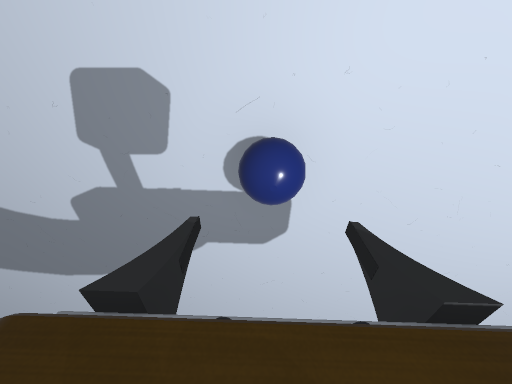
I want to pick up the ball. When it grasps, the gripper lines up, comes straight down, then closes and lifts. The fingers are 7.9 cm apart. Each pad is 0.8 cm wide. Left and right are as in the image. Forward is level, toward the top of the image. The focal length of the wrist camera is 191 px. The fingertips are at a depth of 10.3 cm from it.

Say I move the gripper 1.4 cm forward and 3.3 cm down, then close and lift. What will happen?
It's held firmly, and lifts cleanly.

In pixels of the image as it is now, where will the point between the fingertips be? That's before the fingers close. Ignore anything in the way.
(271, 174)

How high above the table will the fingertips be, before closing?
2.5 cm

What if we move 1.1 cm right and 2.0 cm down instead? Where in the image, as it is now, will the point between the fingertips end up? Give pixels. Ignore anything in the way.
(288, 203)

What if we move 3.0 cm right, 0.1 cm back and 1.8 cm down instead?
(320, 206)
